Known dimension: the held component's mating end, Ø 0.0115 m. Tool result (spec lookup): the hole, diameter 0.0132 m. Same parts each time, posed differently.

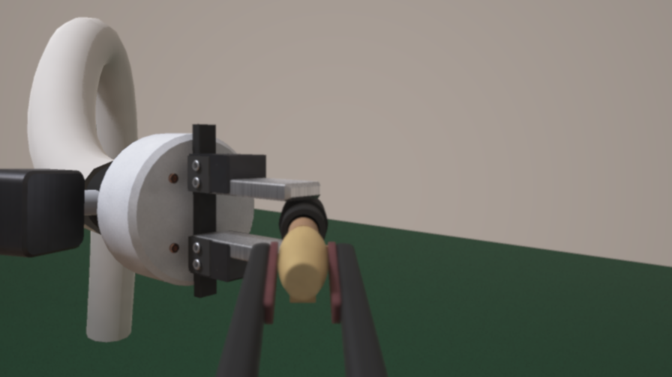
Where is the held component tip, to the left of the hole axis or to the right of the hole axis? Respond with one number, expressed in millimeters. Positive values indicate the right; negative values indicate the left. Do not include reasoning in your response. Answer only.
0.0
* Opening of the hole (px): [303, 230]

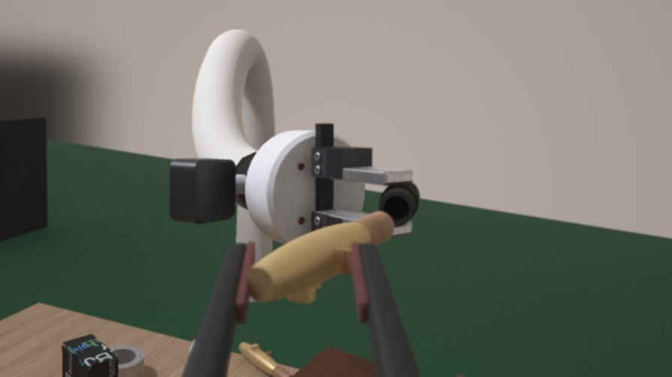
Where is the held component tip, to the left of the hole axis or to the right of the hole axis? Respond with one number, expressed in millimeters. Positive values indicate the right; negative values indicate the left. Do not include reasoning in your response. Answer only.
-0.7
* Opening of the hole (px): [396, 208]

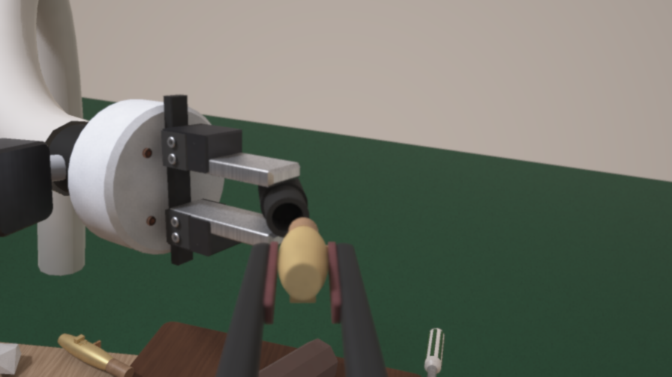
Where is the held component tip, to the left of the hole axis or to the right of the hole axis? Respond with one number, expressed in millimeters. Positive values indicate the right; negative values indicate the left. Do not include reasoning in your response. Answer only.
+4.2
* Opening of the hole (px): [287, 217]

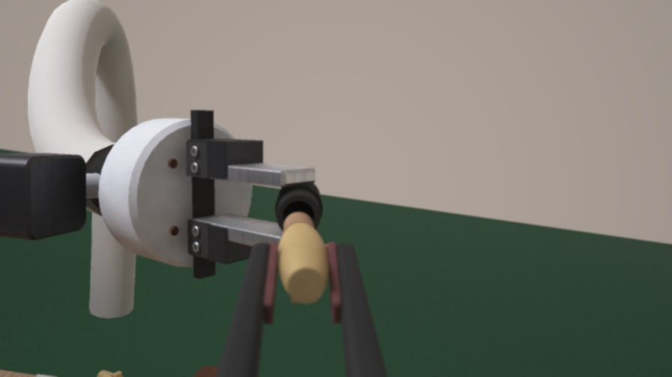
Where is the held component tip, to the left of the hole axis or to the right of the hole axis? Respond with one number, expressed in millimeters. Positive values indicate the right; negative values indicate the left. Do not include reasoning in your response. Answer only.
+0.1
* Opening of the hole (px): [298, 216]
